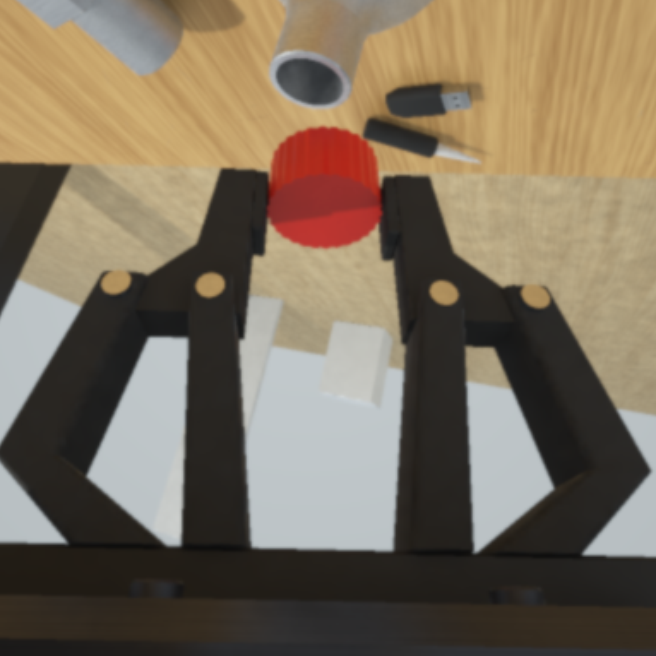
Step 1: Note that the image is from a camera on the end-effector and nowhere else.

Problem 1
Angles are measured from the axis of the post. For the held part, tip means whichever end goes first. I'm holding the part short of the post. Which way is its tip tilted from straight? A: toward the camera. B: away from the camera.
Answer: B

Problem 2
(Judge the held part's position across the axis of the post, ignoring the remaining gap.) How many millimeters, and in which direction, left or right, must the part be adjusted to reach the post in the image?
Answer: 8 mm, left

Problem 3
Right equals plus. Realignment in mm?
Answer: -8 mm

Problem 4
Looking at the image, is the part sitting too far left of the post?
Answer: No

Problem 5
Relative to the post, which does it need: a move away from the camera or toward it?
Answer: toward

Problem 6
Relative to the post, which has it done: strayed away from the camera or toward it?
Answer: away

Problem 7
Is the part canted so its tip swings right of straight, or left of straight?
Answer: Left
